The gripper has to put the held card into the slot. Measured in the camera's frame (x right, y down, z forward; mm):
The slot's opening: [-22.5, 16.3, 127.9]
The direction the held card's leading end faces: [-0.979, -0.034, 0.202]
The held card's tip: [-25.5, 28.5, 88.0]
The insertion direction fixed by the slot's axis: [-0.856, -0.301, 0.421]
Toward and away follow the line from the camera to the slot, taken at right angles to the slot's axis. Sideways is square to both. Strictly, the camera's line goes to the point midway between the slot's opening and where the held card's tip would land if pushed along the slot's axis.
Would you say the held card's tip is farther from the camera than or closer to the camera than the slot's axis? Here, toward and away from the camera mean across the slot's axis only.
closer

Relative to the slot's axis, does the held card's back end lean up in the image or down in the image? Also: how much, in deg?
up, 20.0 degrees

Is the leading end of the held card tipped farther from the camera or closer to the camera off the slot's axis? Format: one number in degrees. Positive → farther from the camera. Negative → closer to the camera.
-6.8

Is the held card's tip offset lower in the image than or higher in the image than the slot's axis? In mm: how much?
lower, 22.7 mm
